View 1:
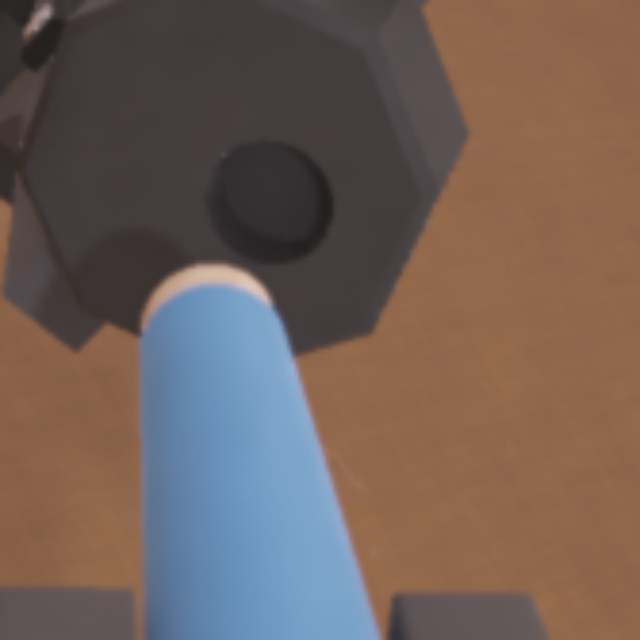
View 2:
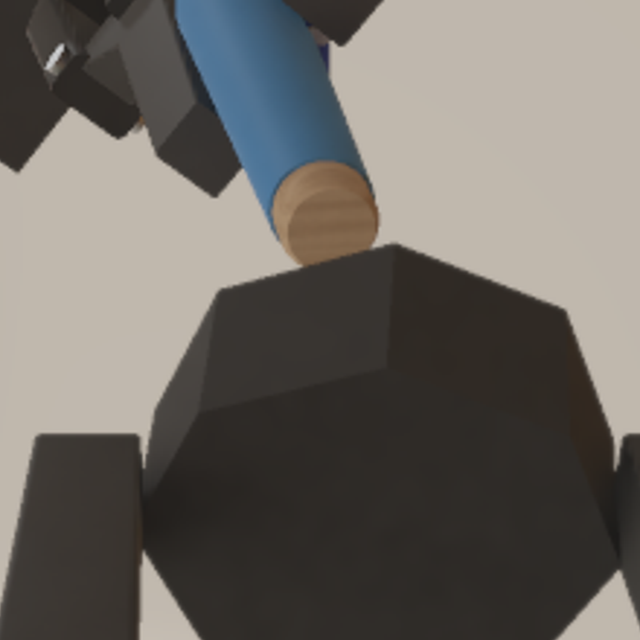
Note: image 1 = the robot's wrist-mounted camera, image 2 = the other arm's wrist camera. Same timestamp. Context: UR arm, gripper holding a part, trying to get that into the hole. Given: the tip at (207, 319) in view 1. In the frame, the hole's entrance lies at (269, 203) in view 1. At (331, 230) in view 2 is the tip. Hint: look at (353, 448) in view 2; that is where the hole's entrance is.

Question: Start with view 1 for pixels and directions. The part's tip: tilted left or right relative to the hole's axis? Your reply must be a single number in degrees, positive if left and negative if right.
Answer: 19
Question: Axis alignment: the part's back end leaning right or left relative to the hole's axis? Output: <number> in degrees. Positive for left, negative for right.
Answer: -19
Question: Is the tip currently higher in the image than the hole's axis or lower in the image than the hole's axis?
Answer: Higher
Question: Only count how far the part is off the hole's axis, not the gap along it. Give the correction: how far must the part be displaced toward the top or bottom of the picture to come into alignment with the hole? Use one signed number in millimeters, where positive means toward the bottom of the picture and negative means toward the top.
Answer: +3.0 mm
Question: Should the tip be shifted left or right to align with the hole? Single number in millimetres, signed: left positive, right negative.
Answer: 2.6
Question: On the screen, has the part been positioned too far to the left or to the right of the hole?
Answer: It has been positioned too far to the right.
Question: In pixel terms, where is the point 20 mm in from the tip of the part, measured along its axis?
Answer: (226, 436)
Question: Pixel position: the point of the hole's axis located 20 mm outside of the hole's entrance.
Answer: (210, 293)
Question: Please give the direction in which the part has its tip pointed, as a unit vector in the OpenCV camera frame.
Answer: [0.01, -0.54, 0.84]
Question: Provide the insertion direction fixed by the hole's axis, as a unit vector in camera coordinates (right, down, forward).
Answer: [0.34, -0.52, 0.78]
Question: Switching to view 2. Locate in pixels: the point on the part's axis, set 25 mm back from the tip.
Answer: (292, 140)
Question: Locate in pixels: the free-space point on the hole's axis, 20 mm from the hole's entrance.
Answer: (364, 303)
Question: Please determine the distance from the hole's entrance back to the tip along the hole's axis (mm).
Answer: 31.0
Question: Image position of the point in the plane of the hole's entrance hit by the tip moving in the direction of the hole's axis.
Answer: (309, 445)
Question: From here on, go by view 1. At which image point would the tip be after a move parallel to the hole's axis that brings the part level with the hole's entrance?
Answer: (299, 176)
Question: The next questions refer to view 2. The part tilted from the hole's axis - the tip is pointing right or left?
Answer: Right
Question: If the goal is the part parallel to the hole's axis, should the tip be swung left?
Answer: Yes
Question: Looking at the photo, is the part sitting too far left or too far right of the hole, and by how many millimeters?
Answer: Too far left, 3.9 mm
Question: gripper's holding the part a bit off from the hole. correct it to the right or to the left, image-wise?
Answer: to the right
